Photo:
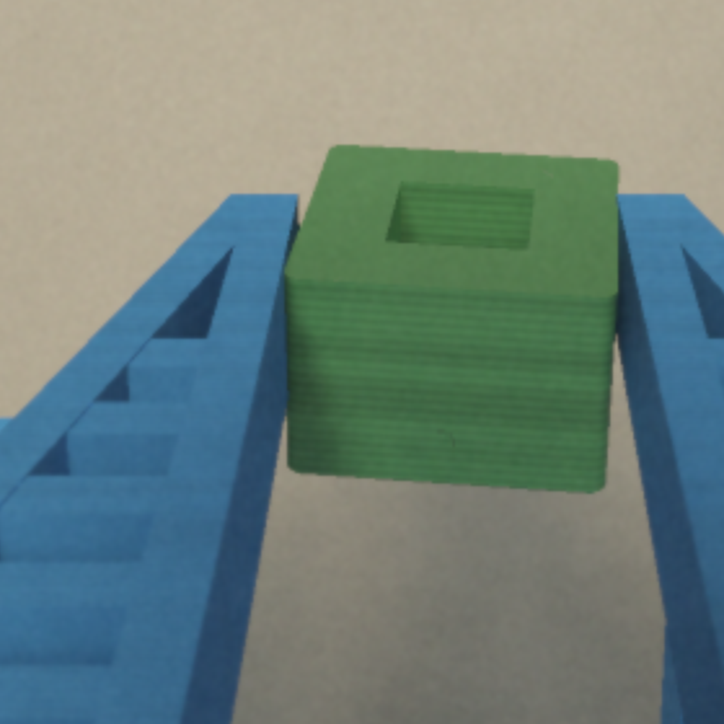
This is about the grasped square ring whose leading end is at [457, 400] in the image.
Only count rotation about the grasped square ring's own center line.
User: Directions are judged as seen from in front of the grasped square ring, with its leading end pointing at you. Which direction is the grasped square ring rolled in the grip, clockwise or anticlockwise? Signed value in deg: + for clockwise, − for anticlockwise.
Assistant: -5
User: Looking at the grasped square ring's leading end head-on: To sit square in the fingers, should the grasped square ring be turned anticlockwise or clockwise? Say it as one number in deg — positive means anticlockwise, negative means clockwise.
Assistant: -5
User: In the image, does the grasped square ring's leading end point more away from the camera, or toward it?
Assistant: away
